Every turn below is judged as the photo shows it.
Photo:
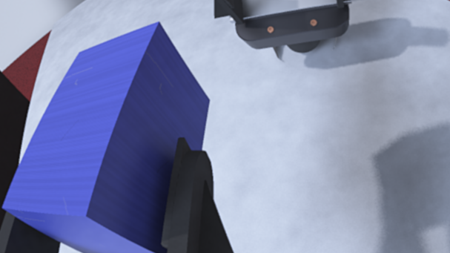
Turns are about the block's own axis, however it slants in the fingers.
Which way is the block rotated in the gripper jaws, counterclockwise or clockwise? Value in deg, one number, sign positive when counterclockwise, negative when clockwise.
15
